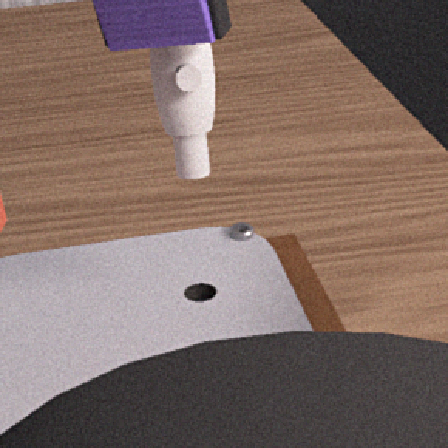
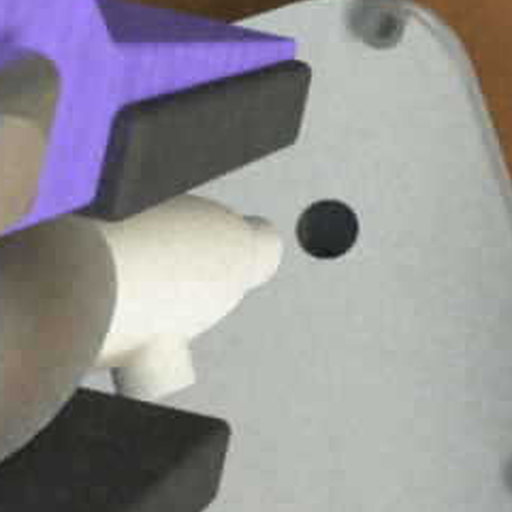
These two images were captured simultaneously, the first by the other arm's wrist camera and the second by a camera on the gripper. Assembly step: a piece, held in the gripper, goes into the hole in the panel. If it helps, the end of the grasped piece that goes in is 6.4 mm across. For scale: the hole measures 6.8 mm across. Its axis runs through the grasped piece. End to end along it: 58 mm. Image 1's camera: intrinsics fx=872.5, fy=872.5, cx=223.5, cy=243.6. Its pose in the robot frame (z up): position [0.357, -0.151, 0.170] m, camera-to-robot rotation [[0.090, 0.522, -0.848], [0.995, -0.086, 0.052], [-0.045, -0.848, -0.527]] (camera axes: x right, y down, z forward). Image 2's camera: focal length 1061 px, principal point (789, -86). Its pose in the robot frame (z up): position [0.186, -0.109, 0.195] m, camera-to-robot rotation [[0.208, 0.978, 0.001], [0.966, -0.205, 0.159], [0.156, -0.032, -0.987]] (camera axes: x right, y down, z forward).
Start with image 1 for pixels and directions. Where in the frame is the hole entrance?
(200, 292)
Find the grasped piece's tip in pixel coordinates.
(193, 174)
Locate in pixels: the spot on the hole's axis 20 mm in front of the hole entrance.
(194, 207)
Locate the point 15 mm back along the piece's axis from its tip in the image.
(185, 98)
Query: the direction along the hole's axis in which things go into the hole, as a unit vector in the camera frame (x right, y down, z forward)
[0.05, 0.85, 0.53]
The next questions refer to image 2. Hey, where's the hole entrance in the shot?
(327, 229)
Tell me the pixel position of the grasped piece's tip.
(246, 252)
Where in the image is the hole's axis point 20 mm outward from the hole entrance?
(269, 284)
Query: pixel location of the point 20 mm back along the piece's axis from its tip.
(131, 275)
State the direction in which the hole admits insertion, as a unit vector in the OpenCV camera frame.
[-0.16, 0.03, 0.99]
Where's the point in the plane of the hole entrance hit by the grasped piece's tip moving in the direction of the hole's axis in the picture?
(323, 190)
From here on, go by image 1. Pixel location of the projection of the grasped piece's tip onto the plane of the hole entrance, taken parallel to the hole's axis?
(201, 280)
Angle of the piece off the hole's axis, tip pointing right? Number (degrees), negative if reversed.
2
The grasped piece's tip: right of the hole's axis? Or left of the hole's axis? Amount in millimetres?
0.3 mm right
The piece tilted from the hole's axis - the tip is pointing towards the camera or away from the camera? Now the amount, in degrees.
12° towards
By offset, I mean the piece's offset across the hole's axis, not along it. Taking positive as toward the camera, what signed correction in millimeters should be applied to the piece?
+4.4 mm
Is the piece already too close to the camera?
No
